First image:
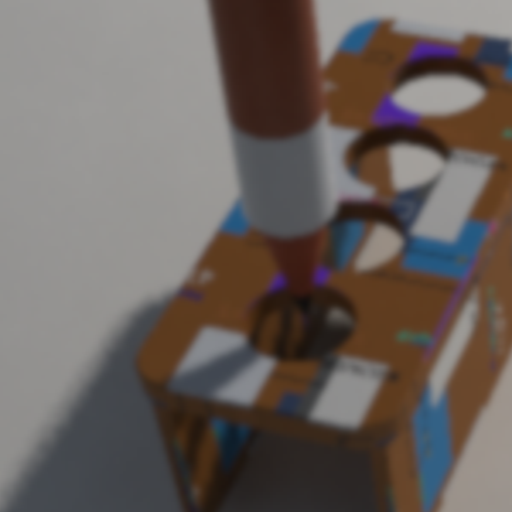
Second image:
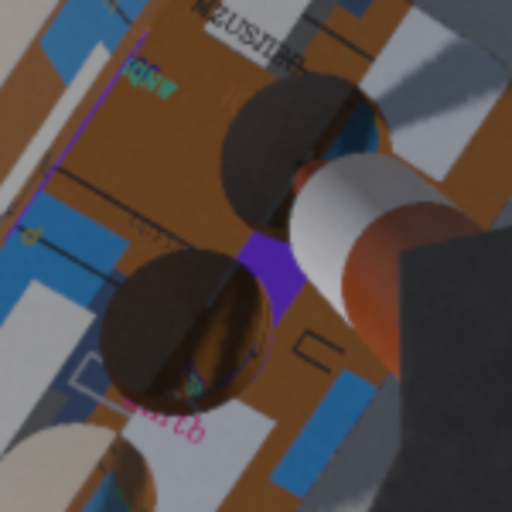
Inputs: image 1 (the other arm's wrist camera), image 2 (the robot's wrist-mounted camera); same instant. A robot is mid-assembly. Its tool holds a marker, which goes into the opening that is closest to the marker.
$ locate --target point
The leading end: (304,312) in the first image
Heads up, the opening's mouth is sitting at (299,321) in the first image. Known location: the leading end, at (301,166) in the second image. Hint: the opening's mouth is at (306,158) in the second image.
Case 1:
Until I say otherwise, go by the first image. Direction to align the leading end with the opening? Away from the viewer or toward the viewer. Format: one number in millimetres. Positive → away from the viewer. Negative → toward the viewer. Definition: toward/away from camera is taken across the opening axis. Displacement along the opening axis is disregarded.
-0.4
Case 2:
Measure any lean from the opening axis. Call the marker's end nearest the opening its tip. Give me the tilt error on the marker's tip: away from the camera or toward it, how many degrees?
Away from the camera, 4°
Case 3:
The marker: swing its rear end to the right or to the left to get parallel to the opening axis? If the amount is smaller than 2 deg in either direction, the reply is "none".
none
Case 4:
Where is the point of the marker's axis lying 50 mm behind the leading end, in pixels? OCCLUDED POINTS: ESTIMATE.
(267,48)
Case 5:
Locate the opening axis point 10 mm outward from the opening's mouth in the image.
(291,273)
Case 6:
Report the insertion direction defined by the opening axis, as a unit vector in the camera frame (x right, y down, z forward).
[0.01, 0.62, 0.78]
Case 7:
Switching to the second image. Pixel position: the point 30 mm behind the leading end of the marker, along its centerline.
(384,247)
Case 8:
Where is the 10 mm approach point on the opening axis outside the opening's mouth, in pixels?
(334,189)
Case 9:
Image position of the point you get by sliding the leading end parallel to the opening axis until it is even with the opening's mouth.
(297,162)
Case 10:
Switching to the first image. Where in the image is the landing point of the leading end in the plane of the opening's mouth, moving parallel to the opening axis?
(305,318)
